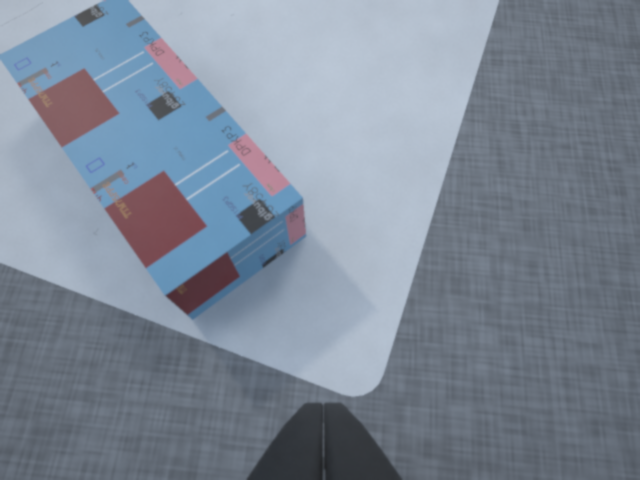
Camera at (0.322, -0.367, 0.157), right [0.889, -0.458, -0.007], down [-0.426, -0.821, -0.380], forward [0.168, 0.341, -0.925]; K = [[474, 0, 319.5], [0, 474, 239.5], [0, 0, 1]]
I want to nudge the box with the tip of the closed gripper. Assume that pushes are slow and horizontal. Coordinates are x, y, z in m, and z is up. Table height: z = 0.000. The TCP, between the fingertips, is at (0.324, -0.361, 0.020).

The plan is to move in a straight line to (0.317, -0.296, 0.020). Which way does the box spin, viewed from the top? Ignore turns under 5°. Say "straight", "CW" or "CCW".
straight

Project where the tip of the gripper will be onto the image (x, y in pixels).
(206, 227)

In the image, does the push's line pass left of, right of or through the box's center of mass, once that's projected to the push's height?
Through it

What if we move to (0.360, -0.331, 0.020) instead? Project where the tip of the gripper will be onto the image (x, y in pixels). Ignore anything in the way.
(381, 259)
